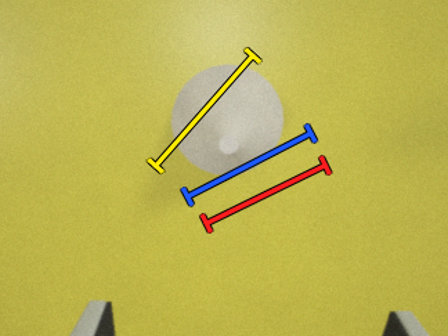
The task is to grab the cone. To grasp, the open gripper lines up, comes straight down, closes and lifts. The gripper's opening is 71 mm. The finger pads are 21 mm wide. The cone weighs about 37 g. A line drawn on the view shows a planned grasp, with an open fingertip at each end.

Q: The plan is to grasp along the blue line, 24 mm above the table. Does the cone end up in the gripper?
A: No
